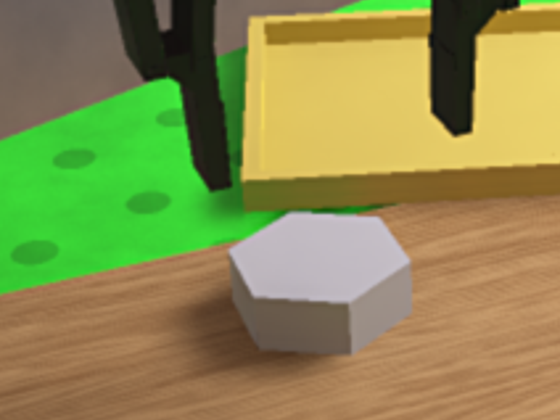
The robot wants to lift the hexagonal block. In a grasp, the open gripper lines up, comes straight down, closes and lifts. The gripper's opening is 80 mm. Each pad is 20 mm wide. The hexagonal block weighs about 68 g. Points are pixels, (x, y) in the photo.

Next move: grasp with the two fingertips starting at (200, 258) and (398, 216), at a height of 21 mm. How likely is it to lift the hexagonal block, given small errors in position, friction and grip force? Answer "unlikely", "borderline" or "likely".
borderline
